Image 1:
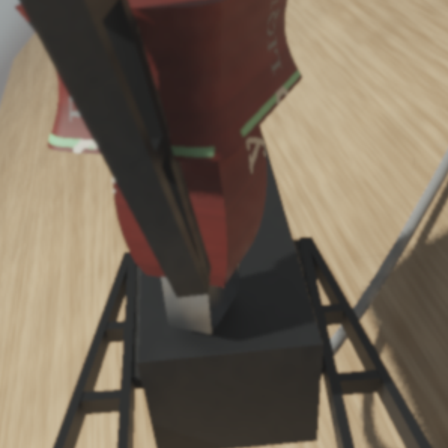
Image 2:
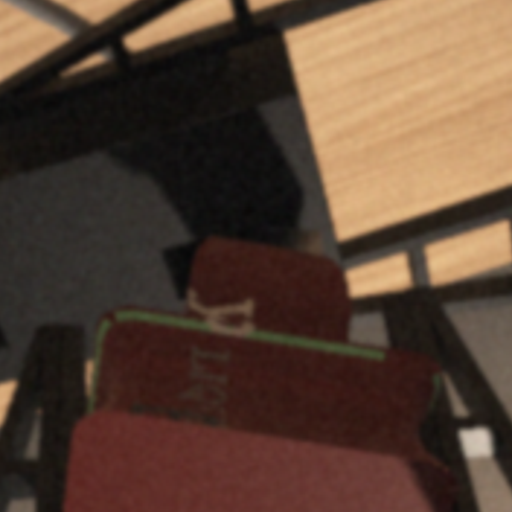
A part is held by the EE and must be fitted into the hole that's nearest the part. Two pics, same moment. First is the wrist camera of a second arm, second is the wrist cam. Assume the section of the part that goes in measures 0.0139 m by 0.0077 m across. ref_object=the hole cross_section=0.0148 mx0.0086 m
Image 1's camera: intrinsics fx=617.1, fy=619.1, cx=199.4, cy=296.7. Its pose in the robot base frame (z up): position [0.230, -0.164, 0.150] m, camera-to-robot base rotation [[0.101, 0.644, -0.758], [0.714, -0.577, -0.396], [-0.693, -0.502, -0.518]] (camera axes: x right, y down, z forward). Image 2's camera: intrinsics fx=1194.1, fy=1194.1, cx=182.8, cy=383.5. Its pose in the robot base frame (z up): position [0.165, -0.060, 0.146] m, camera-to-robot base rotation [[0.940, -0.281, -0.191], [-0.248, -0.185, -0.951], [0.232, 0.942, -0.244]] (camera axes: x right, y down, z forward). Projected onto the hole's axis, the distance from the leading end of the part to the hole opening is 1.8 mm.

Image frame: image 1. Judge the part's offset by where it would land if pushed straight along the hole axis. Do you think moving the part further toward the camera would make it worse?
Yes
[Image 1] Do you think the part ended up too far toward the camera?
Yes
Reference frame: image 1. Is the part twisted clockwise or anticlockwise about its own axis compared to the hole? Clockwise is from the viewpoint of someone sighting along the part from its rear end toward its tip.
Clockwise
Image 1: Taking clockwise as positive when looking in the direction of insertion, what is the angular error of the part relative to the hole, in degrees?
25°
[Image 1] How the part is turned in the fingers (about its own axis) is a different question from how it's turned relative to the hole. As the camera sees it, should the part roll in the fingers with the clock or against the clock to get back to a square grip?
against the clock
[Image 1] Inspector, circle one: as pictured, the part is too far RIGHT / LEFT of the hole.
Right
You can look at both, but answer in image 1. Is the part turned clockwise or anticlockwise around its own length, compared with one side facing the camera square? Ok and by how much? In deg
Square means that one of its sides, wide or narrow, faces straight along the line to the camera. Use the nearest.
26° clockwise
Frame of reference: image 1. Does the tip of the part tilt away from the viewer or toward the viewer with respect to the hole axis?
Toward
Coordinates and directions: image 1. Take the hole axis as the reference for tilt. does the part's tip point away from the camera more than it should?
no
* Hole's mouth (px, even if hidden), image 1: (195, 294)
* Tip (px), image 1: (206, 308)
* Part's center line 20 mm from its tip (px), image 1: (195, 203)
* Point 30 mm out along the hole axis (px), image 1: (176, 143)
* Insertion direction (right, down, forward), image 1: [0.09, 0.75, 0.65]
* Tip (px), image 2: (262, 246)
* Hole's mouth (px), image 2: (222, 261)
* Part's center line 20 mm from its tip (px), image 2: (257, 339)
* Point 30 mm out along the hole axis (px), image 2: (235, 403)
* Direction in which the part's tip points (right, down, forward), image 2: [0.08, -0.63, 0.77]
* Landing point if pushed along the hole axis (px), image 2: (261, 239)
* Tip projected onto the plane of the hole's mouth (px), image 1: (206, 315)
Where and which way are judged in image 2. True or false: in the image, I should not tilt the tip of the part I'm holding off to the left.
False
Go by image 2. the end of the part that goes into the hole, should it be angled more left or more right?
left
